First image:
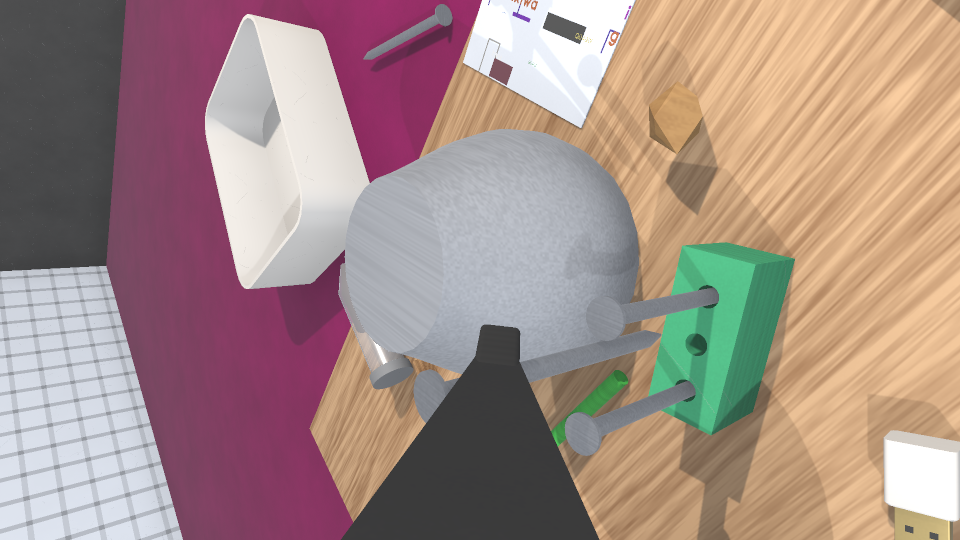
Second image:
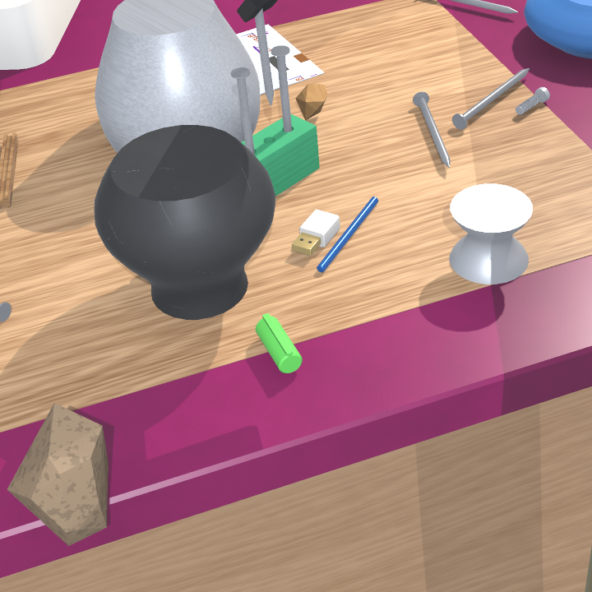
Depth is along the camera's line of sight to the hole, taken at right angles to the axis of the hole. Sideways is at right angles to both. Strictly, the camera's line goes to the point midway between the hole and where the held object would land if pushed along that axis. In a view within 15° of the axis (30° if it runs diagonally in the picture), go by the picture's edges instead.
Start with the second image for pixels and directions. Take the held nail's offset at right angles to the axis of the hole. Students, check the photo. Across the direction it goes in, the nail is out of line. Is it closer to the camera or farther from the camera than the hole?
Farther
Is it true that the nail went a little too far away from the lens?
Yes
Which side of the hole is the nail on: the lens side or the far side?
the far side
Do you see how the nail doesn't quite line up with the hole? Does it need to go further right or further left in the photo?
It needs to go further left.
